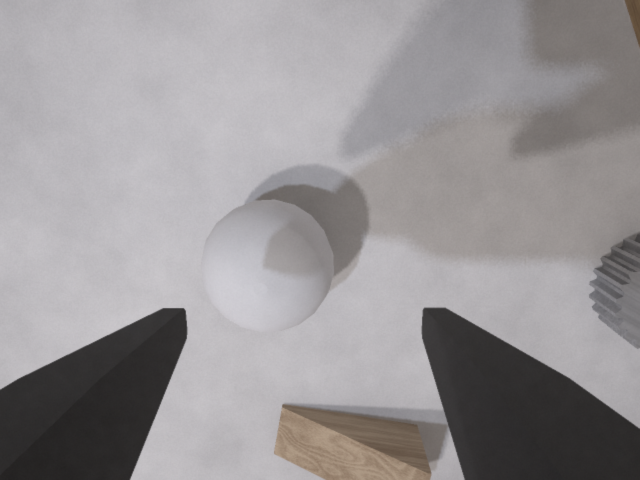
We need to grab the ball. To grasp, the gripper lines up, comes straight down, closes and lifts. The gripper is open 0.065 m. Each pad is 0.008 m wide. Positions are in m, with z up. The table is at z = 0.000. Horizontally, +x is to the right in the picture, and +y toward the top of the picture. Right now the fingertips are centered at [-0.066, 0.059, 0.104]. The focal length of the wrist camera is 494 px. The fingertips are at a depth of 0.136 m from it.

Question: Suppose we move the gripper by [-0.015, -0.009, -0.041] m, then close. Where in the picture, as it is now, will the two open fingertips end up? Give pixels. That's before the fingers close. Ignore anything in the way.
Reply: [175, 295] and [355, 294]

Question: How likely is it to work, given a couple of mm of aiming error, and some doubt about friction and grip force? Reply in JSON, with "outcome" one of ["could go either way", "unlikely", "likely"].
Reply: {"outcome": "unlikely"}

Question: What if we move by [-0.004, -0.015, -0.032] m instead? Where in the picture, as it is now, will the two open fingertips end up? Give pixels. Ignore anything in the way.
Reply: [203, 320] and [390, 319]

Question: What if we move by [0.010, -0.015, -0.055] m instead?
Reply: [251, 297] and [417, 297]

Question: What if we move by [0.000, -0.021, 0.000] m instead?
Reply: [192, 389] and [417, 388]

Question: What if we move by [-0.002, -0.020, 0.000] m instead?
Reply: [184, 386] and [410, 385]
